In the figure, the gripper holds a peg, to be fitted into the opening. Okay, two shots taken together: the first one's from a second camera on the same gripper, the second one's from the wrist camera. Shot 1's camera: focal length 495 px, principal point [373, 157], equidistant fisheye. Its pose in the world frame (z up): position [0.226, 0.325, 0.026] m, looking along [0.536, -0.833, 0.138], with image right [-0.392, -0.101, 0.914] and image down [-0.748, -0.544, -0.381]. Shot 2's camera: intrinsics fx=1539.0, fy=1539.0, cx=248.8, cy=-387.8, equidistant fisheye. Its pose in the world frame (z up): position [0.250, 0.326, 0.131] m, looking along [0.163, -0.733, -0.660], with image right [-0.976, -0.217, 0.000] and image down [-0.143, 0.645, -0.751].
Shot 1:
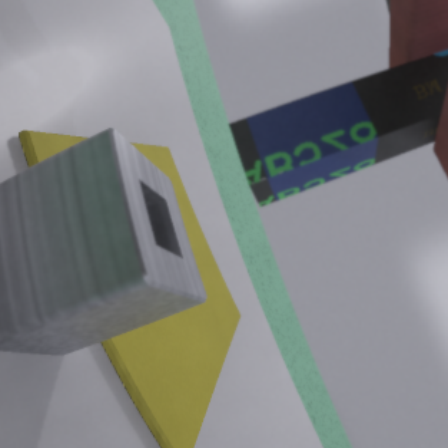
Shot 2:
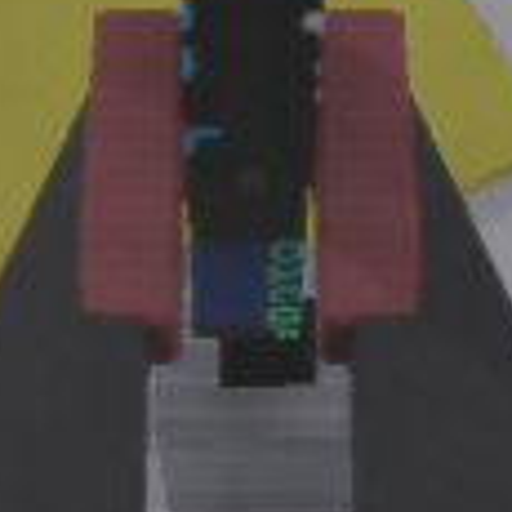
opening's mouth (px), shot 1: [161, 220]
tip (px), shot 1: [244, 167]
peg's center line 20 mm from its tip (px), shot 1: [399, 111]
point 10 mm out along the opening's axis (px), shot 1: [235, 188]
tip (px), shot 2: [245, 293]
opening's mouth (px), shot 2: [268, 341]
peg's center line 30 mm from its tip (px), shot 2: [249, 69]
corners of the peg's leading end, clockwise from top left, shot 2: [194, 249], [296, 249], [298, 338], [192, 337]
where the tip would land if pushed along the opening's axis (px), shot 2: [245, 347]
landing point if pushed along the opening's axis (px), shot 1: [155, 205]

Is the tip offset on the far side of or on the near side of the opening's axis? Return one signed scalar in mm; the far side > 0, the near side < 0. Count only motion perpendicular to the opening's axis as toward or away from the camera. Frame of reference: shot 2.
-1

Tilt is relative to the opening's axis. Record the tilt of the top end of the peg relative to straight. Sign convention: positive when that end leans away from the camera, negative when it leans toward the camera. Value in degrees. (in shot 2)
4°

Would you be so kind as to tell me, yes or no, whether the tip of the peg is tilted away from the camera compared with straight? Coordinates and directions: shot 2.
No
